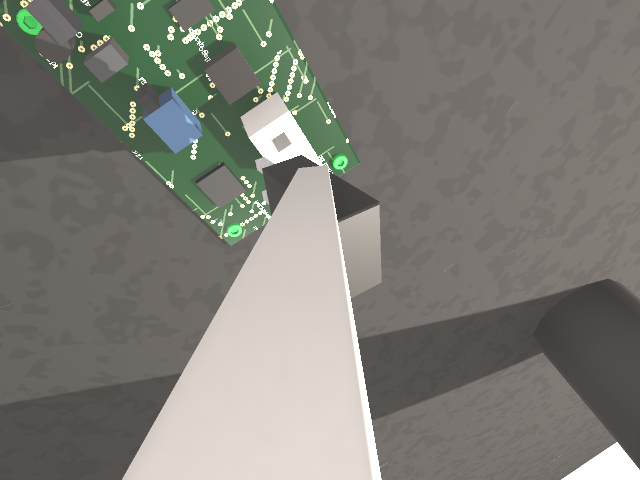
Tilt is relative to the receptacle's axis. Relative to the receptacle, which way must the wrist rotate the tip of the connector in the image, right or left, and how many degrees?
Right, 16 degrees

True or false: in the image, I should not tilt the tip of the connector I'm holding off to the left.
True

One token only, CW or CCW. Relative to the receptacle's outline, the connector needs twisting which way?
CCW

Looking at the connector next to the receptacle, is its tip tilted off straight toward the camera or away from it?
Its tip is tilted off away from the camera.

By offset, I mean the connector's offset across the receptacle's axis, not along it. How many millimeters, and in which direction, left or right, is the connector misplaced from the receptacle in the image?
8.0 mm, left

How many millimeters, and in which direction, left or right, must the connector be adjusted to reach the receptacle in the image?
8.0 mm, right

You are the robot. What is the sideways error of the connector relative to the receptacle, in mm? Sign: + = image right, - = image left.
-8.0 mm
